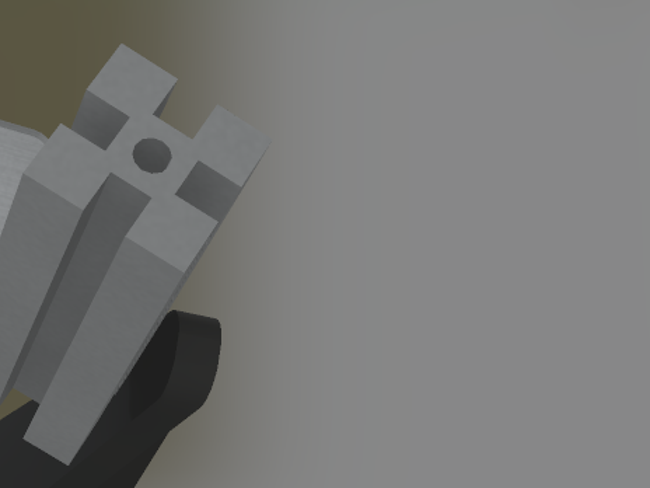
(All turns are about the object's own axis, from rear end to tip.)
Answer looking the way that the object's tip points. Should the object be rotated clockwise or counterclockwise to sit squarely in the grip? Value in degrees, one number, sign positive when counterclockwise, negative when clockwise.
-24

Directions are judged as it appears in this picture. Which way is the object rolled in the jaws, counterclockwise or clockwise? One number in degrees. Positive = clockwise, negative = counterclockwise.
24
